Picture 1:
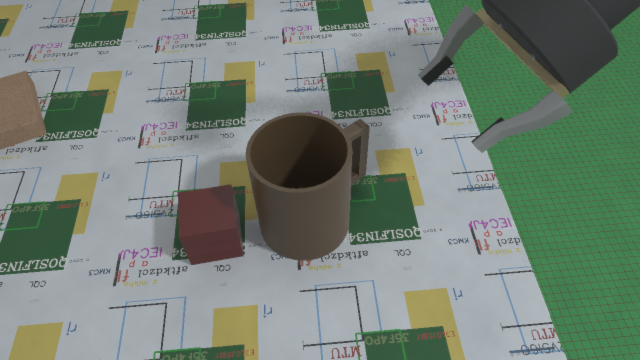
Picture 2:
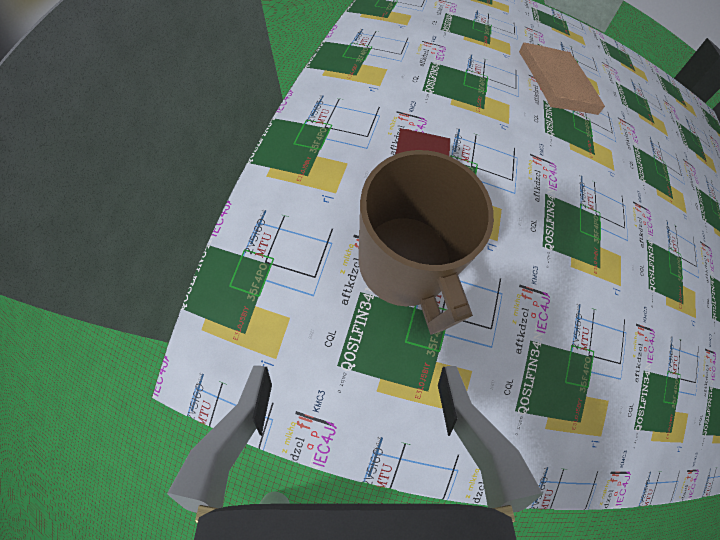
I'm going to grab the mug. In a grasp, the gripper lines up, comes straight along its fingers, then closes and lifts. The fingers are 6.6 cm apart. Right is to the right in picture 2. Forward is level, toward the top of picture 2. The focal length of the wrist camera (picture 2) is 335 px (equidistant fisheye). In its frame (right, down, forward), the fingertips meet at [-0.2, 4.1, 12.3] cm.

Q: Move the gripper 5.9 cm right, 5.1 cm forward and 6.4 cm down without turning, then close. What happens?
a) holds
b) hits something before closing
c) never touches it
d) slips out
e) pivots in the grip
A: a

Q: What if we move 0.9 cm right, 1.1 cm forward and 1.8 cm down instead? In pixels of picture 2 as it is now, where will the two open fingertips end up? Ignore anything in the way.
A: [300, 350] and [449, 349]

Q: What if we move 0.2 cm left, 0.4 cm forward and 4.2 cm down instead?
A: [286, 366] and [416, 367]

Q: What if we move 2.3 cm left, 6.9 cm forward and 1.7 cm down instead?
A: [243, 229] and [376, 228]

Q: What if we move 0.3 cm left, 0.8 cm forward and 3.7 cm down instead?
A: [283, 358] and [416, 359]

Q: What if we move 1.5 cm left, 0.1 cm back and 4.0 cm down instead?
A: [261, 375] and [391, 378]

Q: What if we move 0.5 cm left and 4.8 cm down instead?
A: [282, 375] and [407, 376]

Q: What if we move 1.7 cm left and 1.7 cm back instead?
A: [229, 415] and [397, 422]

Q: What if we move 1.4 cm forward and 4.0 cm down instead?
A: [290, 347] and [419, 347]
